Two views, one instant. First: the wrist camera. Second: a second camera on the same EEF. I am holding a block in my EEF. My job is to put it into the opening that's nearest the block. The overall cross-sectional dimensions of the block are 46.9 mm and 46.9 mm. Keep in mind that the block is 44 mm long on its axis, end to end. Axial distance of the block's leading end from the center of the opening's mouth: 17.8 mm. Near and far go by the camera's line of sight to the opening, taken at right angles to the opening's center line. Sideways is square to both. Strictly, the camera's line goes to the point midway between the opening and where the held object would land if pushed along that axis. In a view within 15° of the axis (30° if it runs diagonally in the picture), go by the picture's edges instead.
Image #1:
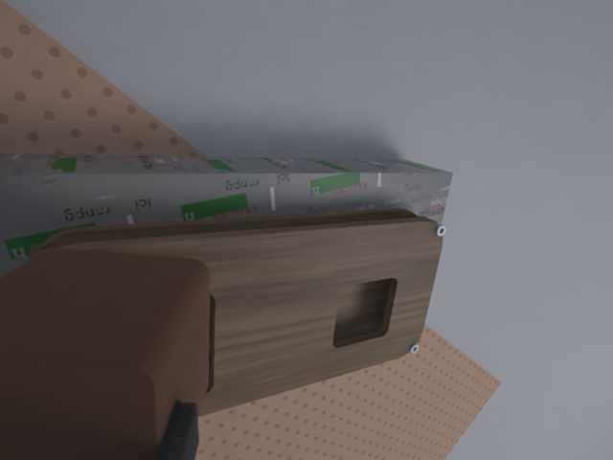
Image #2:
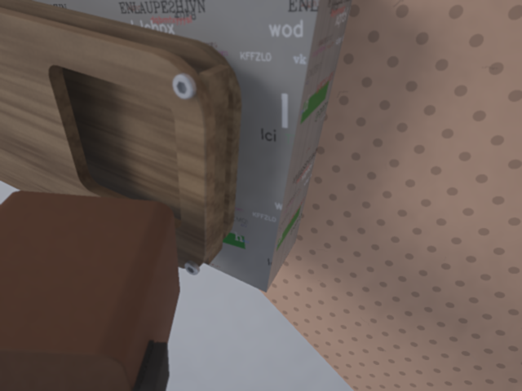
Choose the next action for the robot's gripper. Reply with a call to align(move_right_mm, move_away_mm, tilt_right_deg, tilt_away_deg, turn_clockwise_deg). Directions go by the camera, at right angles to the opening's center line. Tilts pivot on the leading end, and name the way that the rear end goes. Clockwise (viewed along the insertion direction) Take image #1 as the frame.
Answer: align(4.2, 26.7, 26, 3, 0)
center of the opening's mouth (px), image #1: x=148, y=358
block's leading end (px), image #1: x=128, y=326
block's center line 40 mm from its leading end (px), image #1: x=45, y=442
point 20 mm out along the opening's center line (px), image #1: x=156, y=396
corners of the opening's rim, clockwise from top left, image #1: x=63, y=312, x=215, y=290, x=213, y=393, x=79, y=429
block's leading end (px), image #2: x=105, y=251
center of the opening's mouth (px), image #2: x=118, y=153
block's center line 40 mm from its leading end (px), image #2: x=40, y=380
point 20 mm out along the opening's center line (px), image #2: x=64, y=183
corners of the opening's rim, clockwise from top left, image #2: x=44, y=61, x=173, y=101, x=182, y=232, x=81, y=187
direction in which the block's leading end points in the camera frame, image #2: [0.00, -0.62, 0.79]
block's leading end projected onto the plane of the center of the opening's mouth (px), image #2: x=143, y=220
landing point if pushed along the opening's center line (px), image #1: x=124, y=297

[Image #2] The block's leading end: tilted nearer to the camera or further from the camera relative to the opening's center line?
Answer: further

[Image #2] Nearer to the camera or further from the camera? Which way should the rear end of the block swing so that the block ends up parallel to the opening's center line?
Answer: further

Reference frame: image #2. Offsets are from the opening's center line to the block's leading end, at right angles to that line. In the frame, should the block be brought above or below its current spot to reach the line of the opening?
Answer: Above

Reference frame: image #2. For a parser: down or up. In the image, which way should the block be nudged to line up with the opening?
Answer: up
